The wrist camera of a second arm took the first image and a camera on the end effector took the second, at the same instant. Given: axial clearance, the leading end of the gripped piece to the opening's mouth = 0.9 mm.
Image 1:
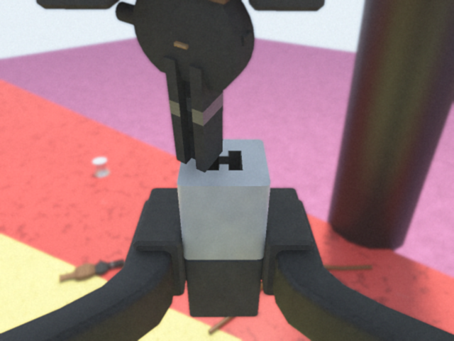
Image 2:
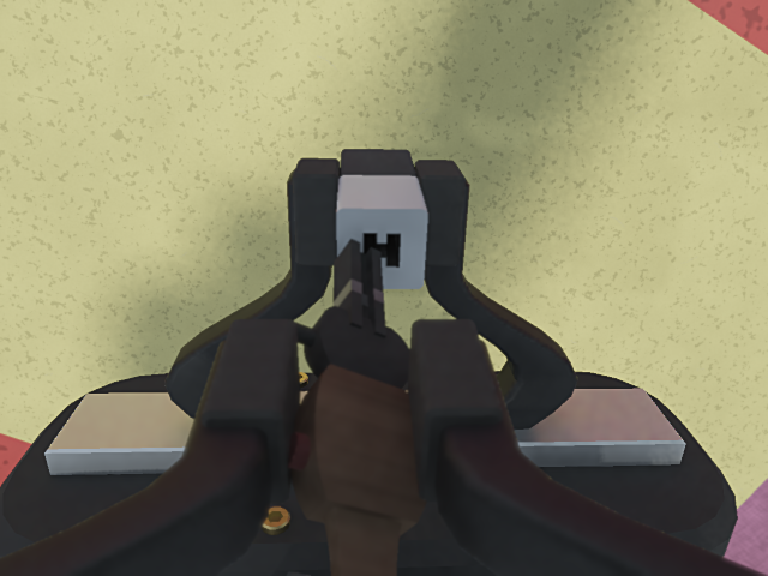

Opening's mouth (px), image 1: (223, 160)
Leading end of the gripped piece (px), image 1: (199, 156)
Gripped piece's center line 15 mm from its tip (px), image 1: (194, 64)
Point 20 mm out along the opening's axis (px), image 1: (223, 14)
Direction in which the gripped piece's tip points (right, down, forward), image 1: [-0.02, 0.67, 0.74]
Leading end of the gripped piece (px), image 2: (357, 255)
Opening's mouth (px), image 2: (381, 250)
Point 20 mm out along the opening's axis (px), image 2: (388, 325)
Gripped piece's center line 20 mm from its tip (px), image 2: (359, 363)
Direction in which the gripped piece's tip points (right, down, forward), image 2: [-0.05, -0.67, 0.74]
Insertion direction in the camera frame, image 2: [-0.05, -0.48, 0.87]
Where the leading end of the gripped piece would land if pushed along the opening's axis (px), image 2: (357, 253)
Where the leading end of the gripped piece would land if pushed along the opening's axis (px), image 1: (200, 161)
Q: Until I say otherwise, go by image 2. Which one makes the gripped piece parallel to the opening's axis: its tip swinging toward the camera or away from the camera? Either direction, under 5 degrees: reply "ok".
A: Away
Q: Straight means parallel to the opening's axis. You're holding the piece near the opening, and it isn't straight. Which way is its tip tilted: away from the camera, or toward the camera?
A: toward
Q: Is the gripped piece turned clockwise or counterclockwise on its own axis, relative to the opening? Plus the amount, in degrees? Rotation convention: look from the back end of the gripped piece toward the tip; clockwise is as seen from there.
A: Clockwise, 30 degrees
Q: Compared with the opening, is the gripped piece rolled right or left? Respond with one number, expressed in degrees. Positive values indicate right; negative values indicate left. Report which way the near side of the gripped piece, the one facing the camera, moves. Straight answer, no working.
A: 30
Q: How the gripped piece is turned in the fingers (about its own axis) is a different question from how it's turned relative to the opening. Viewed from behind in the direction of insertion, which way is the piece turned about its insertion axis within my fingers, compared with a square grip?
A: Clockwise
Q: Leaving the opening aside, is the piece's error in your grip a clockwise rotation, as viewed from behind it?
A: Yes
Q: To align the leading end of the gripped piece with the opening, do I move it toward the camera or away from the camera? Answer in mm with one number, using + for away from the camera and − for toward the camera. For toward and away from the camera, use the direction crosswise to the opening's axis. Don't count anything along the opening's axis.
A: -0.3
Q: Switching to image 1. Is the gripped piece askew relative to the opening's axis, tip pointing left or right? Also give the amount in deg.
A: 0 degrees
